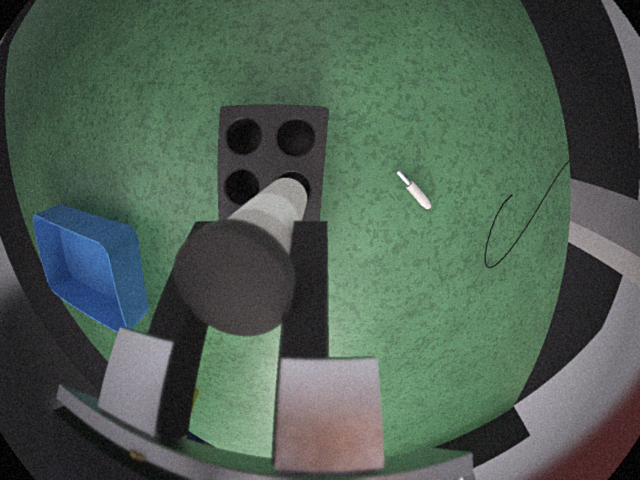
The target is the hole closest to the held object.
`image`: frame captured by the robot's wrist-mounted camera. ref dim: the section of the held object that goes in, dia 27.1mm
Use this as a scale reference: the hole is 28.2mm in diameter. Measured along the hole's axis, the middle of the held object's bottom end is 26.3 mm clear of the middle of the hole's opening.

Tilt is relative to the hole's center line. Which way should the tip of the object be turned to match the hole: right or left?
Left
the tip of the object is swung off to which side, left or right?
right
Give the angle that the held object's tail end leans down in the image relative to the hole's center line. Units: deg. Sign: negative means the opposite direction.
1.3
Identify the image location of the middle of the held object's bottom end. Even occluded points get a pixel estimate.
[286, 198]
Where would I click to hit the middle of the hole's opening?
[291, 190]
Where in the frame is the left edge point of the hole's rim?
[273, 190]
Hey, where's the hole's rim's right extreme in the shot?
[310, 190]
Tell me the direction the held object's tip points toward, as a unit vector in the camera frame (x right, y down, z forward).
[0.01, -0.37, 0.93]
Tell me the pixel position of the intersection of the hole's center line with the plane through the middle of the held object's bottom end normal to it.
[287, 196]
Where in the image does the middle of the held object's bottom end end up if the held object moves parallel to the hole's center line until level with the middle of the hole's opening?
[290, 191]
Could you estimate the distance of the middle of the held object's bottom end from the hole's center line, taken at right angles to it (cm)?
0.13
